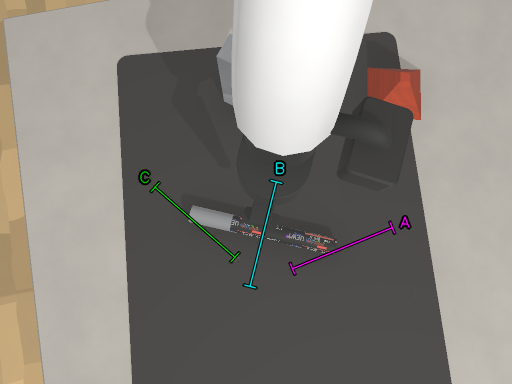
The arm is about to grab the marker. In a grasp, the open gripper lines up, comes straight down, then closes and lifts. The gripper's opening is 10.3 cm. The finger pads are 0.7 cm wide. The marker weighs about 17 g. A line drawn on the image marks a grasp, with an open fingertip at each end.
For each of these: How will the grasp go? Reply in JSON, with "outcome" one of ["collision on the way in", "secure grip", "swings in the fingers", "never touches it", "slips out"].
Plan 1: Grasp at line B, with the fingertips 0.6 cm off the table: {"outcome": "secure grip"}
